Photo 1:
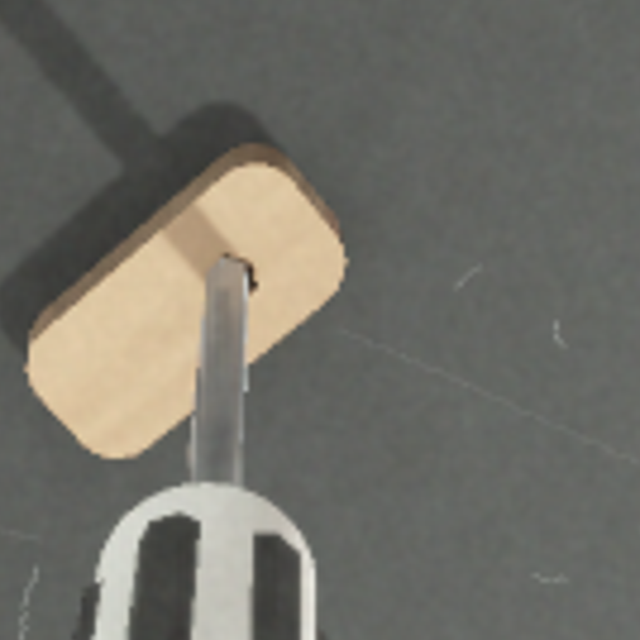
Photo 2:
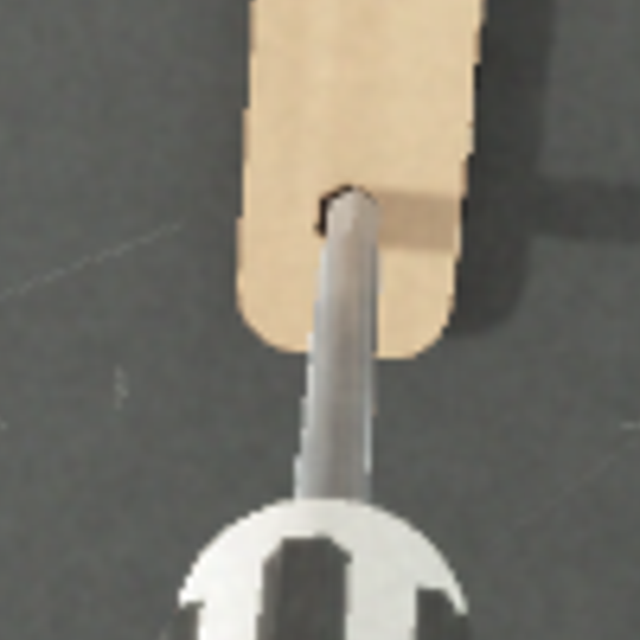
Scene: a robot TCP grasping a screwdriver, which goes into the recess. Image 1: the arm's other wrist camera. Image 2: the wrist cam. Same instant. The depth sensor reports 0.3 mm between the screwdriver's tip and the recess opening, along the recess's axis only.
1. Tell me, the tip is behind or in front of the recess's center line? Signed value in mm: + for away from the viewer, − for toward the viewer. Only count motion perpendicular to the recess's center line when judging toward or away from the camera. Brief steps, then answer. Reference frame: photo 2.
Photo 2: tip at (353, 217), recess at (346, 217)
Photo 1: tip at (227, 277), recess at (232, 279)
Let g be the gap along the axis, d the offset away from photo 2's camera, and s the offset to the right in photo 2
s ≈ 0.5 mm
In photo 2 it looks -0.2 mm out along the axis: 0.3 g + 0.95 d = -0.2
In photo 1 it looks -0.2 mm out along the axis: 0.34 g - 0.4 d - 0.85 s = -0.2
Solving: g = 0.3 mm, d = -0.3 mm
So: -0.3
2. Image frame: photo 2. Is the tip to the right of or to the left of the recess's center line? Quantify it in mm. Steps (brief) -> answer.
Tip at (353, 217), recess at (346, 217)
Gap along the axis ≈ 0.3 mm
Pushed straight in, it lands at (353, 216)
Its miss has a component of 6.4 px to the right
Scale that way ≈ 13.94 px/mm
Offset = 6.4 / 13.94 = 0.5 mm
So: 0.5 mm right
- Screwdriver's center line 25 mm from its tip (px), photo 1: (221, 366)
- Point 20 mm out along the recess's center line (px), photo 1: (235, 360)
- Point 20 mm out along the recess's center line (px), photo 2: (320, 308)
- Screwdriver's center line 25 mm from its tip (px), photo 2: (344, 337)
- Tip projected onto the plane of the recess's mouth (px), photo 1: (227, 276)
